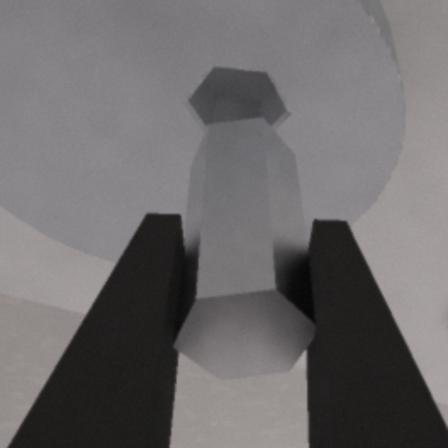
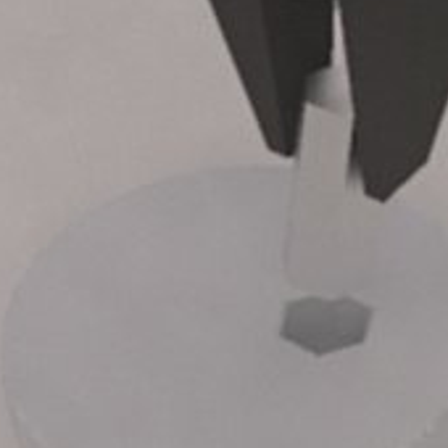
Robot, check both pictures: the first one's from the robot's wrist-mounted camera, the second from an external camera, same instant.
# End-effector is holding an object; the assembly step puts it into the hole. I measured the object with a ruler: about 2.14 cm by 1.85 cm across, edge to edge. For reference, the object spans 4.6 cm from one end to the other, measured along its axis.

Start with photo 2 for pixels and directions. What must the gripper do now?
Swing the object's back end 9.7 deg left and 7.0 deg toward the camera, pivoting on its tip. Roll it 12.8 deg clockwise, as seen from its back end. Shift the object 1 mm left and 1 mm away from the camera. Then push it straight in.
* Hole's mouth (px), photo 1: (237, 108)
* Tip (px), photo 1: (242, 160)
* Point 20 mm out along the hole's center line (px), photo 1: (232, 174)
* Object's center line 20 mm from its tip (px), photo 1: (244, 223)
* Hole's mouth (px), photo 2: (325, 318)
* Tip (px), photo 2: (327, 271)
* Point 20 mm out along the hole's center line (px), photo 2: (320, 252)
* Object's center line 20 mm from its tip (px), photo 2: (336, 195)
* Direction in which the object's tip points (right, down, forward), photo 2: [-0.13, 0.76, 0.64]
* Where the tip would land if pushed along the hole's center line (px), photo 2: (331, 323)
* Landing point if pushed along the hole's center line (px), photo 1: (245, 110)
